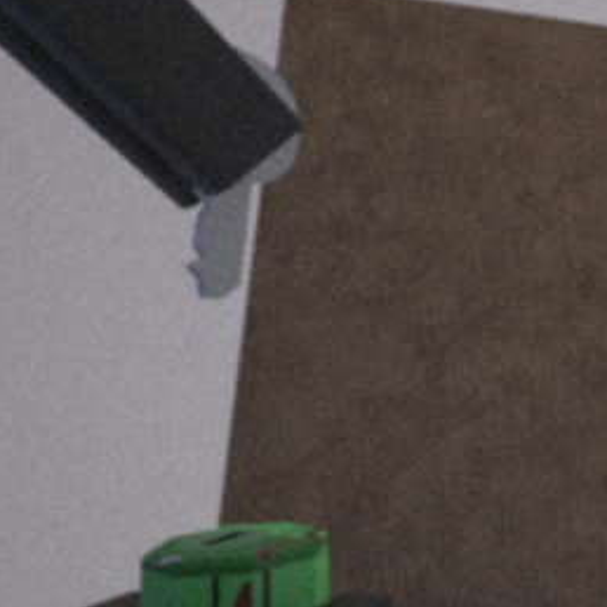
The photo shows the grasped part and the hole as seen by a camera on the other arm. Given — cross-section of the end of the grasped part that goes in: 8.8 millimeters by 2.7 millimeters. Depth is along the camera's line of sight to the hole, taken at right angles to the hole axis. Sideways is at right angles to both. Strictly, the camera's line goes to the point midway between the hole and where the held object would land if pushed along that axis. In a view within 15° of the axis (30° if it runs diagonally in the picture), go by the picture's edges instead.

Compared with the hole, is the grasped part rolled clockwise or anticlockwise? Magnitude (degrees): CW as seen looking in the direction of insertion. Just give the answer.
Clockwise, 21.3°

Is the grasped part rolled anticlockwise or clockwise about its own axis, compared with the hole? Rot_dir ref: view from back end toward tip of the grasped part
Clockwise

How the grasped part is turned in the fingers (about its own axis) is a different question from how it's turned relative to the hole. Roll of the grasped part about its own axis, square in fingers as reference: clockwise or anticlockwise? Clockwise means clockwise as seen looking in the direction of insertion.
Anticlockwise

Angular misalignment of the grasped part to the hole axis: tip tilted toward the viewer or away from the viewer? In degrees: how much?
Toward, 3.1°

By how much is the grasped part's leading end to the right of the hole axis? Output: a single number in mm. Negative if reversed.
-2

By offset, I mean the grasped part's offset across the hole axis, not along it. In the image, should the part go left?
No

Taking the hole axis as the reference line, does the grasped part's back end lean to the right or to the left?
Right

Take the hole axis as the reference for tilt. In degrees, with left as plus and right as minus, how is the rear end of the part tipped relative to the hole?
-5.9°
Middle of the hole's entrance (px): [224, 538]
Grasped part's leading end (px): [209, 297]
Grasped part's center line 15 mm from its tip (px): [219, 216]
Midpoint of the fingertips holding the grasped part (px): [243, 170]
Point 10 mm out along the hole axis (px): [224, 483]
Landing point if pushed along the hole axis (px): [211, 537]
